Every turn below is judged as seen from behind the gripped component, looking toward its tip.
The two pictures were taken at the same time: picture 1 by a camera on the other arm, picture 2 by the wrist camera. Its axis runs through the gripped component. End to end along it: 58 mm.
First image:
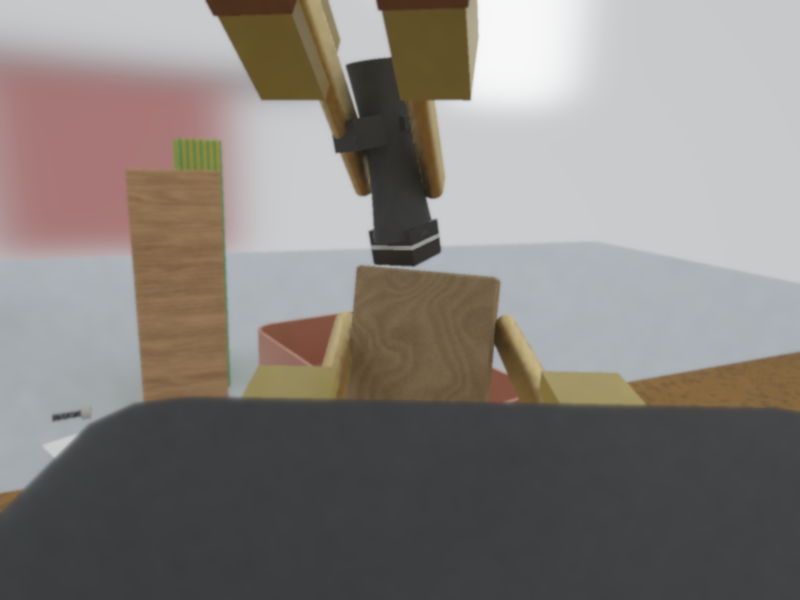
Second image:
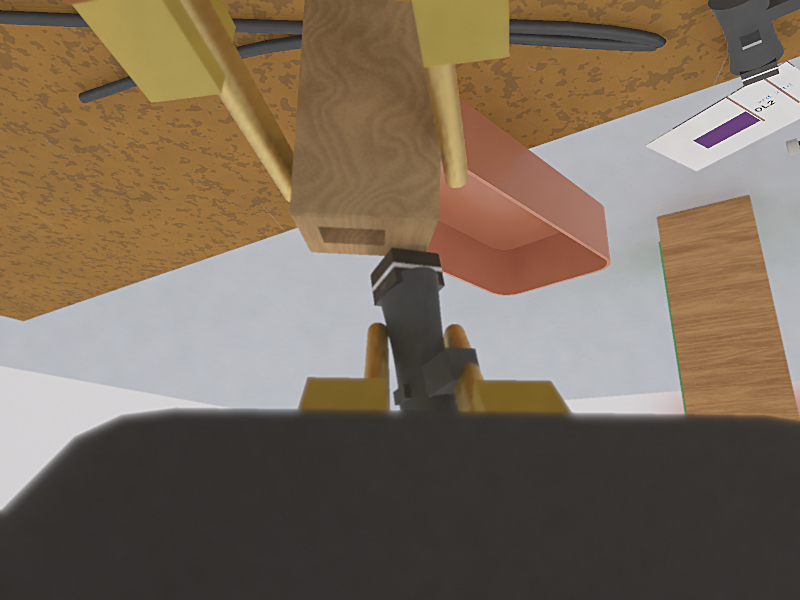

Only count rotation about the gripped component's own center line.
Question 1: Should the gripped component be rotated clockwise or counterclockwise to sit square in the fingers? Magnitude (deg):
counterclockwise, 23°

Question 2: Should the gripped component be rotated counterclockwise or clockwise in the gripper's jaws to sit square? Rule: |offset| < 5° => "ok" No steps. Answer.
counterclockwise
